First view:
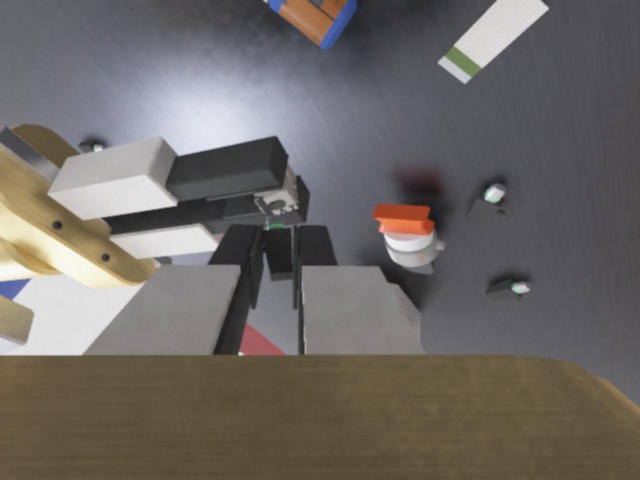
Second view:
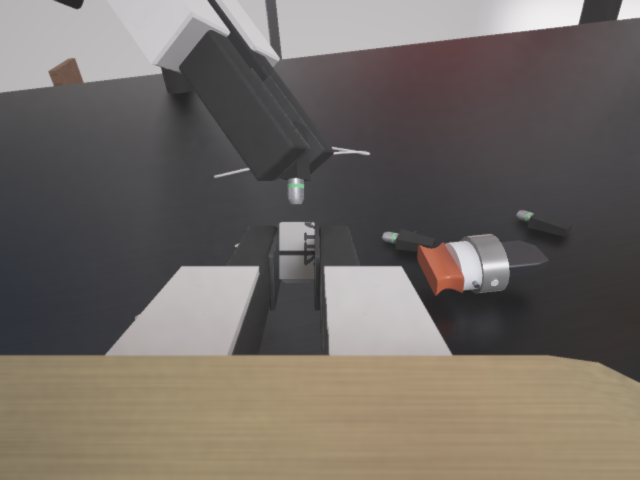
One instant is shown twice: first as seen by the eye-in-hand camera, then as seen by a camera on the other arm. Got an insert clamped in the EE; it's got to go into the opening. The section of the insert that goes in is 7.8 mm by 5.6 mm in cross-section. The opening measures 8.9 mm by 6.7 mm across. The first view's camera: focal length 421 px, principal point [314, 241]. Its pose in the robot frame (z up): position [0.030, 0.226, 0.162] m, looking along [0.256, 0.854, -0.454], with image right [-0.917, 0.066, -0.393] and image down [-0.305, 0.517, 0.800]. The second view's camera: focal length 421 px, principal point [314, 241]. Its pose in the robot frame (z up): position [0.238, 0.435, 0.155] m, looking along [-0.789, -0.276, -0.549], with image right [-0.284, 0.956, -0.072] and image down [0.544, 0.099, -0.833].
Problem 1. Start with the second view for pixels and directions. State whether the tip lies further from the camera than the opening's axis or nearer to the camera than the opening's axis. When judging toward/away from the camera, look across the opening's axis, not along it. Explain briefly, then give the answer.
The second view: tip at [296, 204], opening at [297, 222]
The first view: tip at [274, 217], opening at [277, 205]
Let g be the gap along the axis, d the offset away from the second view's camera, and s the offset to the right in the second view
s ≈ -0.7 mm
In the second view it looks 7.2 mm out along the axis: 1.0 g + 0.02 d = 7.2
In the first view it looks -1.4 mm across the axis (right is positive): 0.91 d + 0.42 s = -1.4
Solving: g = 7.2 mm, d = -1.2 mm
Answer: Nearer
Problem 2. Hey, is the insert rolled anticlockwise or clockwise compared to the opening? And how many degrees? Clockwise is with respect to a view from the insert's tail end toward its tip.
Clockwise, 24°
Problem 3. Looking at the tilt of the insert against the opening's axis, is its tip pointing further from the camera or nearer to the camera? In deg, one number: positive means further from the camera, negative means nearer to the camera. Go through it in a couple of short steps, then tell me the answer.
Tip at [296, 204]
30 mm back along its center line: [294, 129]
If it were straight, that would be at [295, 128]
The difference has a component of 0.8 px further from the camera
At about 0.49 px/mm, that's 0.8 / 0.49 = 1.6 mm
Its tail end leans asin(1.6 / 30) = 3° that way, so its tip points nearer to the camera
Answer: -3
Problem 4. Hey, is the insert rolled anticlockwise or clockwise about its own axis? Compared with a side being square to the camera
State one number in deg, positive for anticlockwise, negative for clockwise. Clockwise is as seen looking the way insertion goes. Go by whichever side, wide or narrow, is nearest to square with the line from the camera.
-26
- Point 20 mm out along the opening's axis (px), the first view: [279, 240]
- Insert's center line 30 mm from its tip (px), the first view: [281, 272]
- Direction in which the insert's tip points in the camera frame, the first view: [-0.15, -0.78, 0.61]
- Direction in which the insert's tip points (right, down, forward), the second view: [0.01, 1.00, 0.02]
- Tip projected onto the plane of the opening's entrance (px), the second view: [296, 222]
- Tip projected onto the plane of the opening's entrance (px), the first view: [274, 205]
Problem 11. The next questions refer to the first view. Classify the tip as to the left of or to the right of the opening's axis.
Left
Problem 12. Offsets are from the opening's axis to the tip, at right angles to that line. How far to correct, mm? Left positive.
-1.4 mm
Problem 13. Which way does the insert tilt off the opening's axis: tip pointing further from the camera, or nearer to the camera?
Further
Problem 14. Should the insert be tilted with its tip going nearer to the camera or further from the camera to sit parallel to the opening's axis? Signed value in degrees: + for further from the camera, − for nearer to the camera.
-2
